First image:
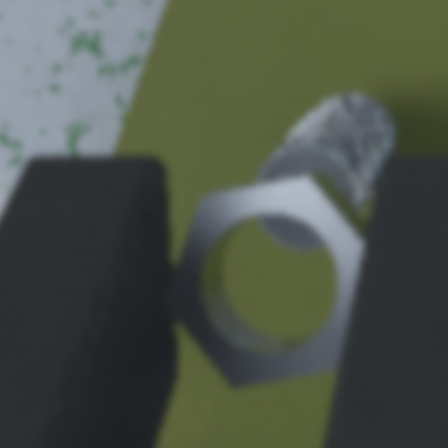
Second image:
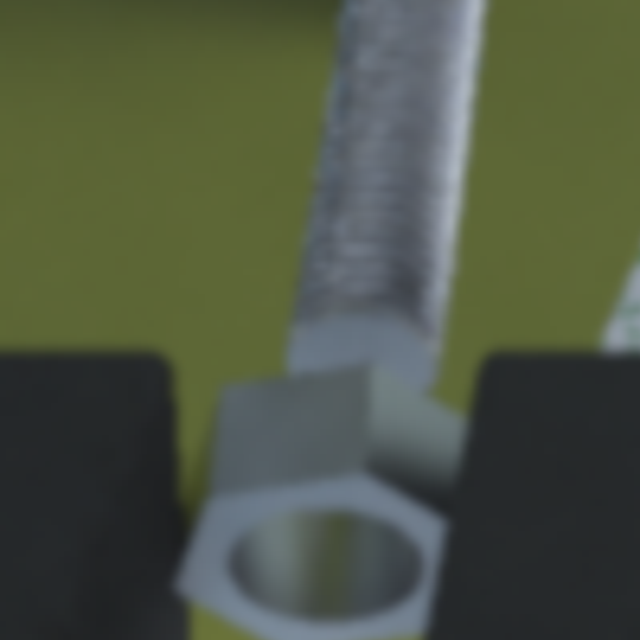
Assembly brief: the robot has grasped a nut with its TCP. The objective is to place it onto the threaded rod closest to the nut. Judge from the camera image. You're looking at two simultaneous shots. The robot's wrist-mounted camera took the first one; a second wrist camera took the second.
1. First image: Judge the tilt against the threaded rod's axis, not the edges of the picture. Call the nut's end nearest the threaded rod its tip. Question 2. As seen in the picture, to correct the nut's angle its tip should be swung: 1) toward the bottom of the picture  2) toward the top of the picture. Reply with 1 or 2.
2

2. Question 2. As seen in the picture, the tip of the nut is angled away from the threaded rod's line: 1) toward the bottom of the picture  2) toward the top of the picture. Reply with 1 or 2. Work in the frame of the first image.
1

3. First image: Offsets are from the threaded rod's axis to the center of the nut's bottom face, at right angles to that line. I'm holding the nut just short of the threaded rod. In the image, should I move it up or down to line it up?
up
